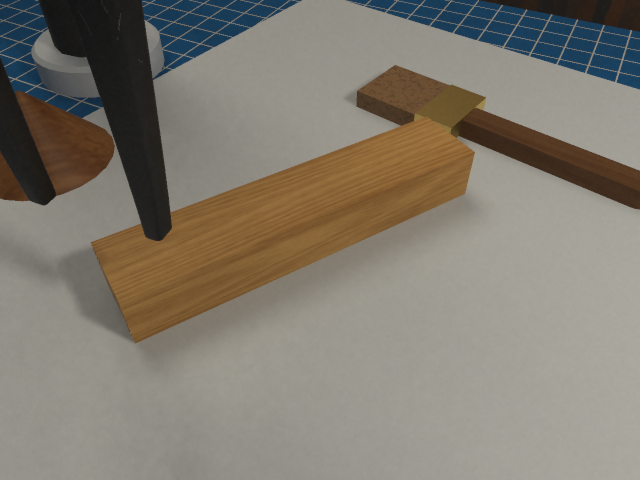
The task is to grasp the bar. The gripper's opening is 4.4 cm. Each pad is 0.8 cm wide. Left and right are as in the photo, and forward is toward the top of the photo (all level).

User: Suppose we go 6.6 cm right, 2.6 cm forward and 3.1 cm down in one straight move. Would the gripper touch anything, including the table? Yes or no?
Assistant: No
